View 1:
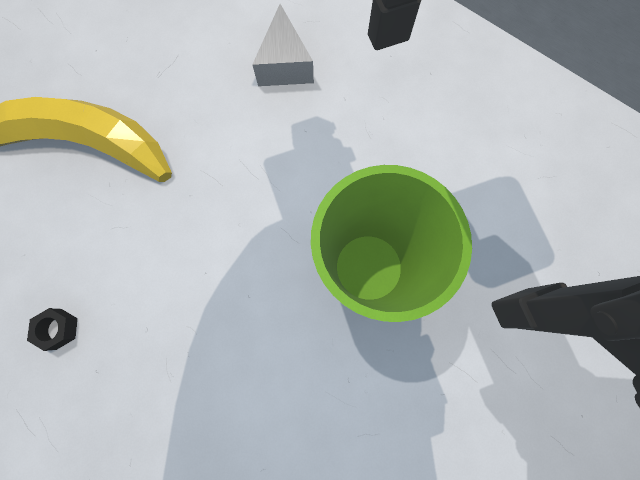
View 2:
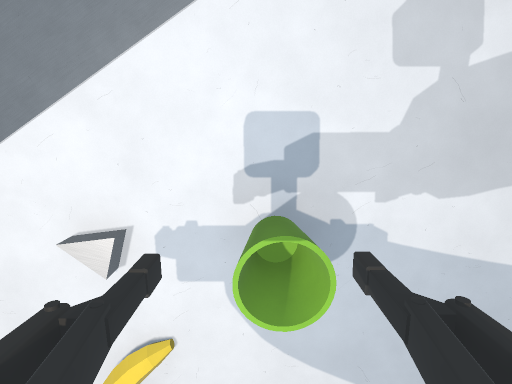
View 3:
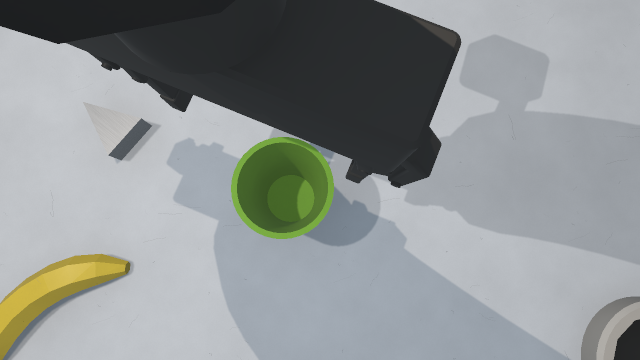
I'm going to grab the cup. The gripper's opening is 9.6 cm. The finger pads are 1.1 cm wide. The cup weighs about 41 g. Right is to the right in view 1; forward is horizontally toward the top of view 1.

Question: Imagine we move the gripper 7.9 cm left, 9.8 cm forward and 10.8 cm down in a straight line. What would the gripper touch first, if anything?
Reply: The cup
